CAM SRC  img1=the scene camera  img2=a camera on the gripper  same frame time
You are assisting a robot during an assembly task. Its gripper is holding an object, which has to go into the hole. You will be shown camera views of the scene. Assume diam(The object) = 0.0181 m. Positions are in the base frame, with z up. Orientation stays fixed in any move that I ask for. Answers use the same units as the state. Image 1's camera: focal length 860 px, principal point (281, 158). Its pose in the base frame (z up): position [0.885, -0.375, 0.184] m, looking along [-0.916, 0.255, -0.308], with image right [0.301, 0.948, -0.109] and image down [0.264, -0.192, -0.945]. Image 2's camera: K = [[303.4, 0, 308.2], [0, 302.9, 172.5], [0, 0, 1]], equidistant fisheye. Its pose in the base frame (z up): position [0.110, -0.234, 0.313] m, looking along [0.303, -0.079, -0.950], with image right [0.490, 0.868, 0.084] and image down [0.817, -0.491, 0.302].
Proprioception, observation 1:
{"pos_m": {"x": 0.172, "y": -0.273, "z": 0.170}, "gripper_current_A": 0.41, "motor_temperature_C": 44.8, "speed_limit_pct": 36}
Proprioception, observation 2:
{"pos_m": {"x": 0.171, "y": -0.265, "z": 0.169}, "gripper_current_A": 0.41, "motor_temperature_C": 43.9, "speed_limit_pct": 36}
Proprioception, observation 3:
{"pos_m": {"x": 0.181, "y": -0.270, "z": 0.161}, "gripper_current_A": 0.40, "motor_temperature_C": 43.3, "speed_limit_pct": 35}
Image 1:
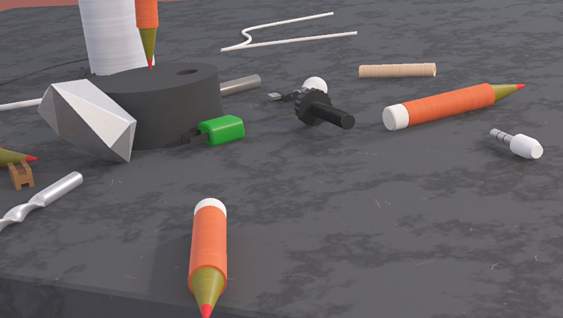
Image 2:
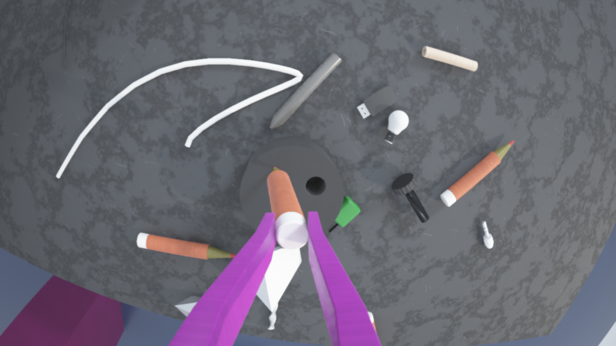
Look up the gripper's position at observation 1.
{"x": 0.172, "y": -0.273, "z": 0.170}
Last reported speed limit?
35%
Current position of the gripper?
{"x": 0.181, "y": -0.270, "z": 0.161}
